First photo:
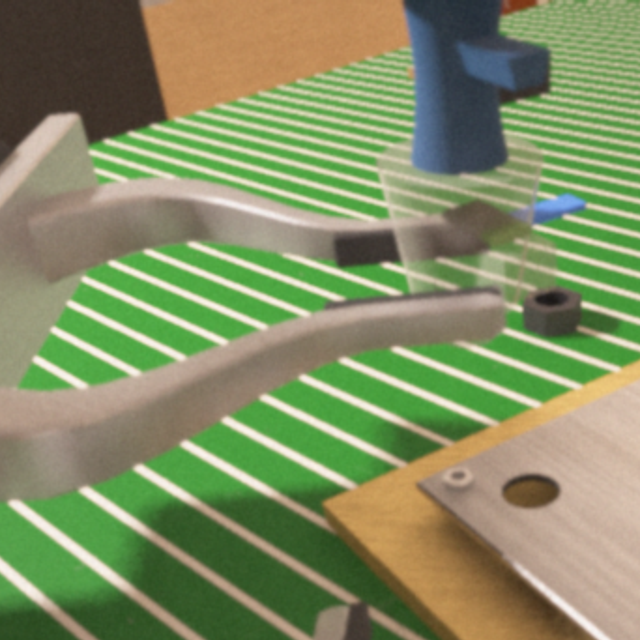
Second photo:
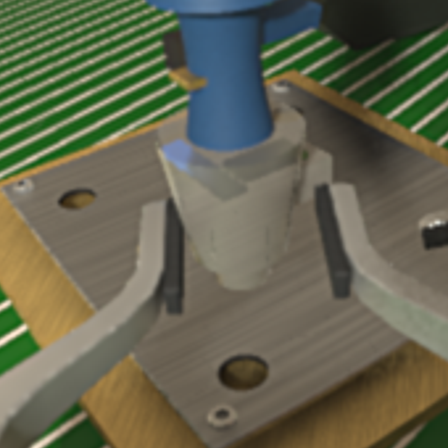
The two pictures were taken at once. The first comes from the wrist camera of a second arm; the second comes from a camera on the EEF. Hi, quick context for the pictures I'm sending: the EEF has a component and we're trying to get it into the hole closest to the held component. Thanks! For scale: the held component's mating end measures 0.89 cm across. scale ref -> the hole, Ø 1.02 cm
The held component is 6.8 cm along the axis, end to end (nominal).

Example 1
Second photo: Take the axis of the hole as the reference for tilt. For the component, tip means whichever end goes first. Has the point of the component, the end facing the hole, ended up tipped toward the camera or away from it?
Toward the camera

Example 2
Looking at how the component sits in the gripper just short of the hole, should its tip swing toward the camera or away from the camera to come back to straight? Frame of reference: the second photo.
Its tip should swing 2° away from the camera.

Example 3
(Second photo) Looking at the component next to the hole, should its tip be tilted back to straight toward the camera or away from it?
Its tip should be tilted back away from the camera.

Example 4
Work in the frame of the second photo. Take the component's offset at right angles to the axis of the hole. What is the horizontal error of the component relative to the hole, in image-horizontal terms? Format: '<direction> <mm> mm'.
right 2 mm

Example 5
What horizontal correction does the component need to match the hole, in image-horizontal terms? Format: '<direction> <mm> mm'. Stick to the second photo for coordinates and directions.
left 2 mm

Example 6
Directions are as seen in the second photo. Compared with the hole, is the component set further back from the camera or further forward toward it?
Further forward
